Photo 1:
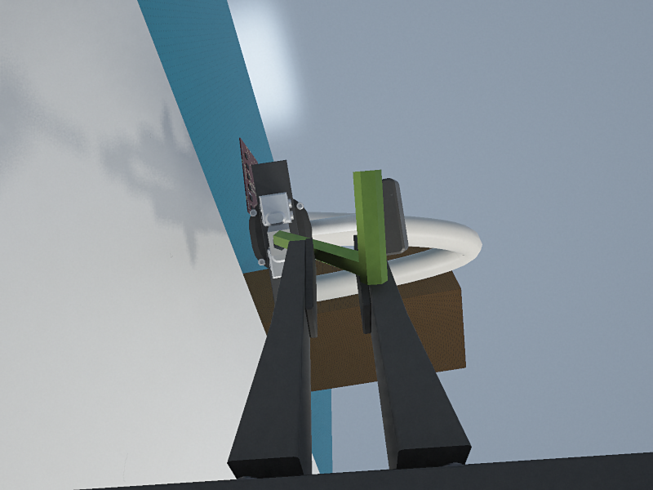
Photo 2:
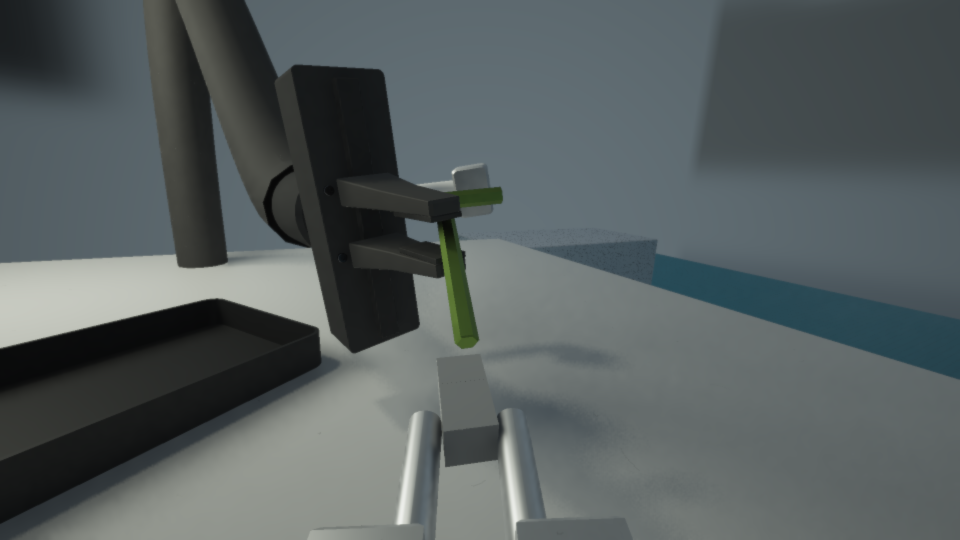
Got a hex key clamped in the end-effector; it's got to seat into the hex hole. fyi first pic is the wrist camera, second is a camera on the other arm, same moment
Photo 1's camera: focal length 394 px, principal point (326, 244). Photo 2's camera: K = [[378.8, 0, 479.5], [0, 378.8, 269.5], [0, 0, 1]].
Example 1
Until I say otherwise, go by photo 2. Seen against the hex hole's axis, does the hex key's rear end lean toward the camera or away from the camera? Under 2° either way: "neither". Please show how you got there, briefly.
Tip at (467, 343)
50 mm back along its center line: (448, 236)
If it were straight, that would be at (451, 272)
The difference has a component of 39.0 px toward the camera
At about 2.31 px/mm, that's 39.0 / 2.31 = 16.9 mm
Its rear end leans asin(16.9 / 50) = 20° that way, so its tip points away from the camera
So: toward
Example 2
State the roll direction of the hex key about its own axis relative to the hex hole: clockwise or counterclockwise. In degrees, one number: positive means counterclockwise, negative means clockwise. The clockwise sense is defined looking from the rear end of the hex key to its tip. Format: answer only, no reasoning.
-4
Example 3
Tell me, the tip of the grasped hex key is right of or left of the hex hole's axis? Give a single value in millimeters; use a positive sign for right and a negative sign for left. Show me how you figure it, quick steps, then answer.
Tip at (467, 343), hex hole at (458, 371)
Gap along the axis ≈ 11.9 mm
Pushed straight in, it lands at (473, 368)
Its miss has a component of 14.4 px right
Scale that way ≈ 3.76 px/mm
Offset = 14.4 / 3.76 = 3.8 mm
So: 3.8
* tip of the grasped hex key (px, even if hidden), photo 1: (280, 238)
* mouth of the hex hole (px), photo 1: (280, 242)
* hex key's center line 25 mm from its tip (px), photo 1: (302, 245)
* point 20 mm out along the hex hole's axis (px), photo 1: (280, 250)
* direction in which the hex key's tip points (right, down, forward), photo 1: [-0.44, -0.12, 0.89]
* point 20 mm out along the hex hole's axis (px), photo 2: (451, 330)
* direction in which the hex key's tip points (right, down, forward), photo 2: [0.17, 0.69, -0.70]
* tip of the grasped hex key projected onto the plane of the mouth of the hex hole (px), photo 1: (280, 234)
